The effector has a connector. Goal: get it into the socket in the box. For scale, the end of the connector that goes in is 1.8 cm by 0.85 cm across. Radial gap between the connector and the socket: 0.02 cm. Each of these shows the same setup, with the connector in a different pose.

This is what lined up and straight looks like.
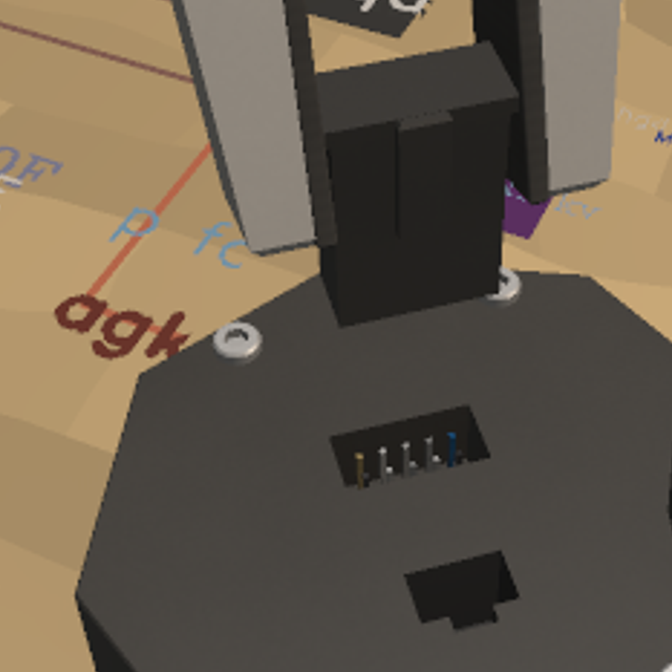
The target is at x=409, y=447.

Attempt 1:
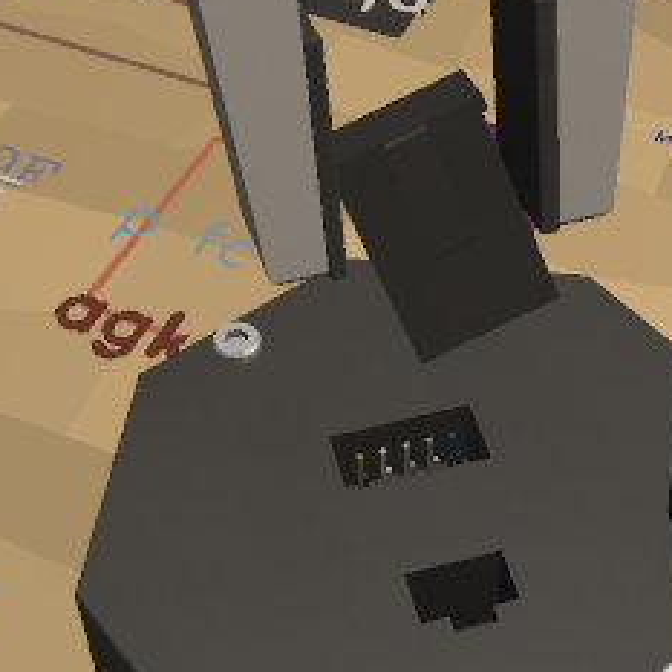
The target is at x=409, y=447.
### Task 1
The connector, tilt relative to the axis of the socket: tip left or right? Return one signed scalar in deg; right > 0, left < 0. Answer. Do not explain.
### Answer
23
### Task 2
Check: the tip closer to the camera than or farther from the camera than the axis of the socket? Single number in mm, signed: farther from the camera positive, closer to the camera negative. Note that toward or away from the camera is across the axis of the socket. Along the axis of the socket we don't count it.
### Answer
8.0
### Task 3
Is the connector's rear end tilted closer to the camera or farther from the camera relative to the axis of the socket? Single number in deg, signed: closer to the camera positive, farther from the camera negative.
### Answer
-14
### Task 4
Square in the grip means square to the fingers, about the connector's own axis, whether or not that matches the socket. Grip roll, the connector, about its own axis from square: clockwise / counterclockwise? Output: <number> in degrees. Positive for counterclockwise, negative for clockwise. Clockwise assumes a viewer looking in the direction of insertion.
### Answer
-3
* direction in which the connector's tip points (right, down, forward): [0.38, 0.78, 0.50]

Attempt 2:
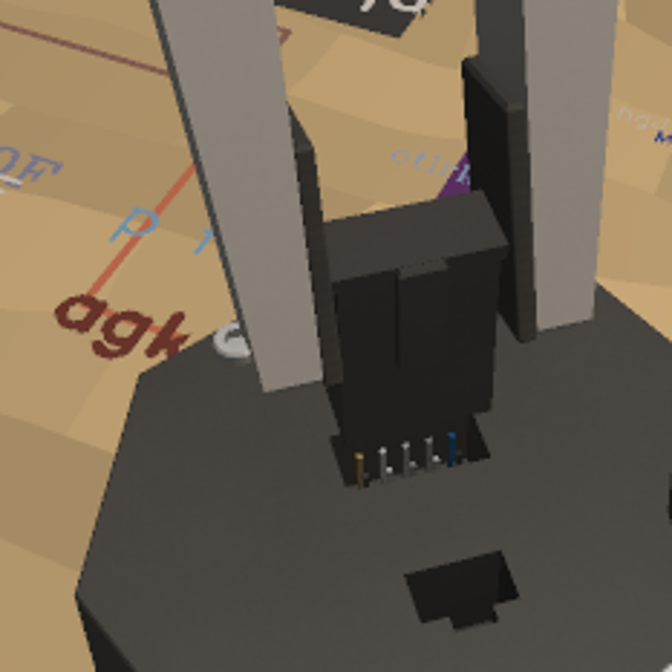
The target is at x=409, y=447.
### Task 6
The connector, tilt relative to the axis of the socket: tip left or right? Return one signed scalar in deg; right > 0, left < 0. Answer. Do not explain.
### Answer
0
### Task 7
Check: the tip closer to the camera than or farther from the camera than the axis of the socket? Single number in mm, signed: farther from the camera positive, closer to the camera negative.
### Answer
-0.1
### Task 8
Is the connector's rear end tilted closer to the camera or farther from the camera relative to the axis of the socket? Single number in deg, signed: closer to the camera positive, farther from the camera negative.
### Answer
0
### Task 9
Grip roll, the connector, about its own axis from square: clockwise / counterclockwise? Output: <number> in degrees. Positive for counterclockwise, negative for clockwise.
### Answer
0
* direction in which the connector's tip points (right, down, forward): [0.00, 0.69, 0.73]

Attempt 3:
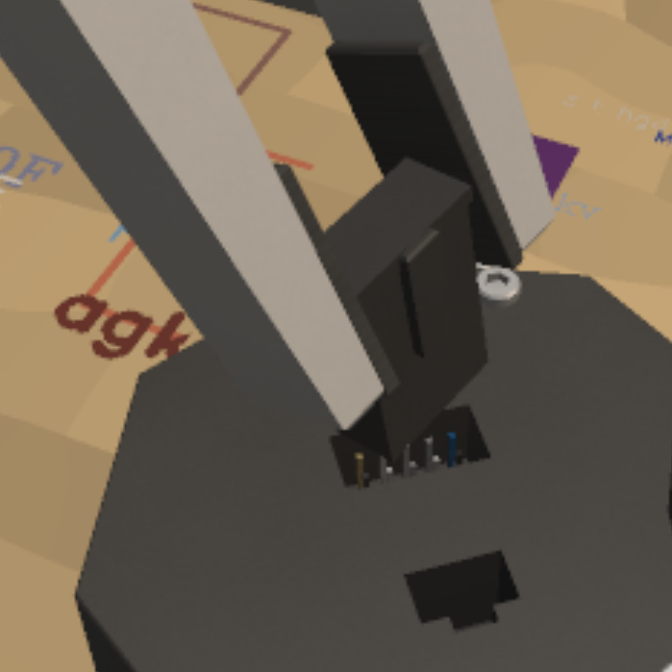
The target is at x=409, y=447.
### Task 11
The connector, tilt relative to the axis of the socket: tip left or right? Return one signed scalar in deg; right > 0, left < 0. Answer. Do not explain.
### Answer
7
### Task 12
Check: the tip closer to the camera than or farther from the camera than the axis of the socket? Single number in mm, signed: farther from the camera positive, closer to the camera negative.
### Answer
-1.6
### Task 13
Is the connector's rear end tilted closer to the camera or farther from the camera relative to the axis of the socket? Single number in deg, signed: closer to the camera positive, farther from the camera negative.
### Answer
-1
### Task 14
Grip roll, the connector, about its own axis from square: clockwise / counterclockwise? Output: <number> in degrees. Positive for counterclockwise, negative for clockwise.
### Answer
0
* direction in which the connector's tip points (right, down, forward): [0.12, 0.69, 0.71]

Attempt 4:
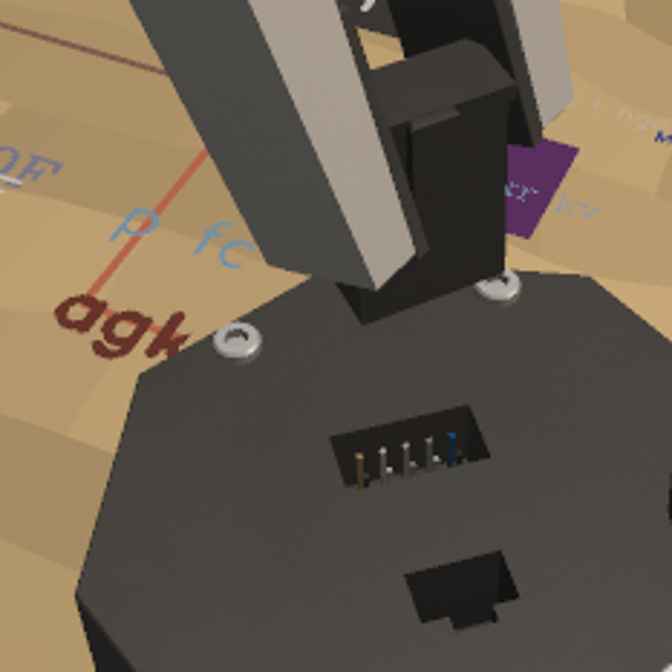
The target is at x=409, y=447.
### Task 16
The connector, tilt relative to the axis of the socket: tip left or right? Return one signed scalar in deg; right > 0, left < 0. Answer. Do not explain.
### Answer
2
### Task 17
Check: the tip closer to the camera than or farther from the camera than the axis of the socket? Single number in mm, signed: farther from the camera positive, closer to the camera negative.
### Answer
6.2
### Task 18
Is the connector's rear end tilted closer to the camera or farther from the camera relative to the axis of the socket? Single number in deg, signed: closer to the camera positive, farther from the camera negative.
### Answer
0
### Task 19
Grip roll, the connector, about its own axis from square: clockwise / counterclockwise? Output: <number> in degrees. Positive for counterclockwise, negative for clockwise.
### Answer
-28
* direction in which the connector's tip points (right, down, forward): [0.03, 0.68, 0.73]

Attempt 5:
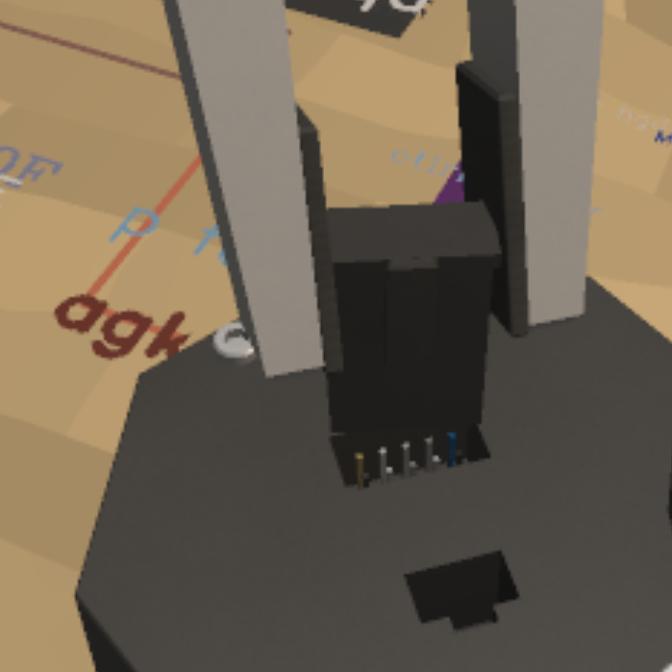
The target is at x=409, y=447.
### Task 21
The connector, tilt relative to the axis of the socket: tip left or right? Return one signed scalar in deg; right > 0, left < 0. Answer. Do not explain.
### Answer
-1
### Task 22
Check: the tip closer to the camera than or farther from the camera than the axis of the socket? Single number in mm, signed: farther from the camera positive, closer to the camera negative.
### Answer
2.2
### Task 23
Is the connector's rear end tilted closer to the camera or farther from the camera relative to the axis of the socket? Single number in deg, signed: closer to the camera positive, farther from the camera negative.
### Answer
-3
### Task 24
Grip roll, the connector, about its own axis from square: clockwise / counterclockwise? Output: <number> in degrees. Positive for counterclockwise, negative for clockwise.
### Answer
-11
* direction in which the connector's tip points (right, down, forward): [-0.02, 0.72, 0.69]

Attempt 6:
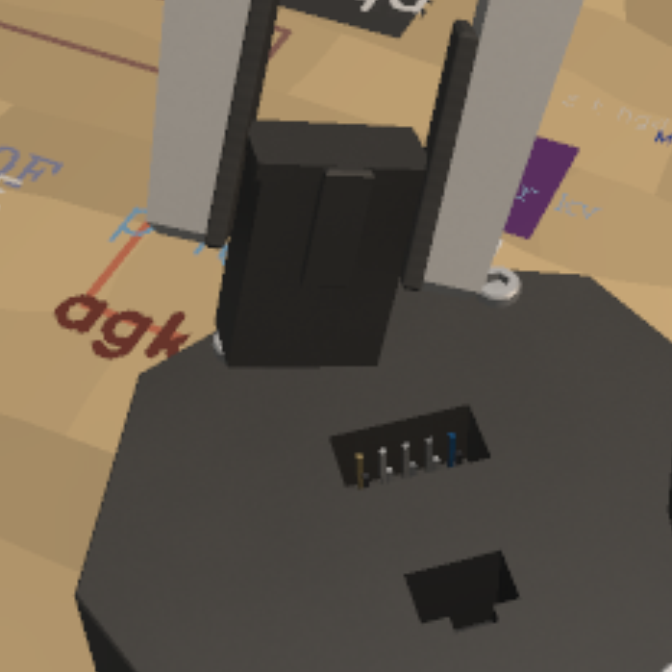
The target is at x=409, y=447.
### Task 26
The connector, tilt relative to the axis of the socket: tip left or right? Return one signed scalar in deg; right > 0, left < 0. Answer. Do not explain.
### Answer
-13
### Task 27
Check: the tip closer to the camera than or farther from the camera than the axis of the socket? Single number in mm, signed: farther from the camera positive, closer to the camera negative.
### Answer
4.5
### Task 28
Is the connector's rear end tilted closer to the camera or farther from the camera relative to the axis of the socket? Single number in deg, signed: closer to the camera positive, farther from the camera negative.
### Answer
-11
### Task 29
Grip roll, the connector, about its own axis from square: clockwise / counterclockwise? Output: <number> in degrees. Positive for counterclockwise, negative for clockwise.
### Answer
19
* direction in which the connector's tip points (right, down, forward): [-0.21, 0.80, 0.57]

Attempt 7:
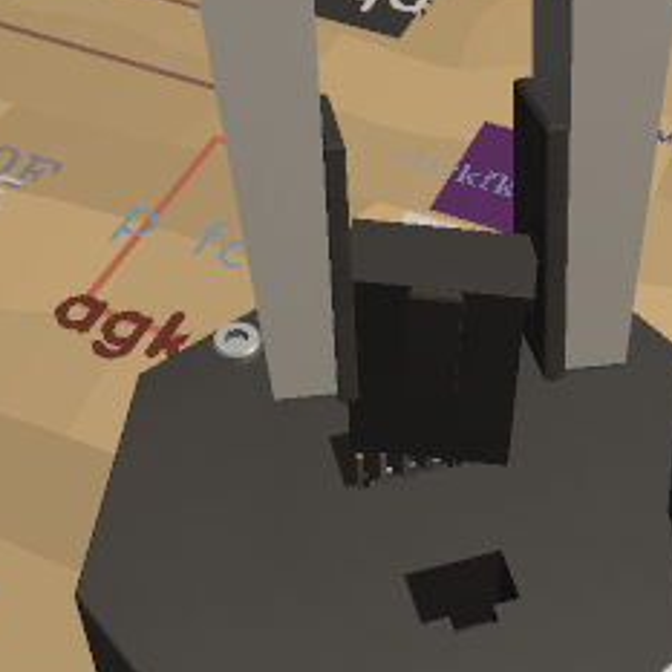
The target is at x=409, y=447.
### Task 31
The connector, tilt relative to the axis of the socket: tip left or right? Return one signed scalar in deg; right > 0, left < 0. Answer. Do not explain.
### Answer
-1
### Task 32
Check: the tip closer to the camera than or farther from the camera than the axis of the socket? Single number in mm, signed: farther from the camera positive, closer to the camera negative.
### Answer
-6.9
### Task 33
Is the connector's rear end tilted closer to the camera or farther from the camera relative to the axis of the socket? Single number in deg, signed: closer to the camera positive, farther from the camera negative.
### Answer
0
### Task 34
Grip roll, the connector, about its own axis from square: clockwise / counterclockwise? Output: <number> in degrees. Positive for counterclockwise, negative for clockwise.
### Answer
-16
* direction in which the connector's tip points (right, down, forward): [-0.02, 0.69, 0.73]
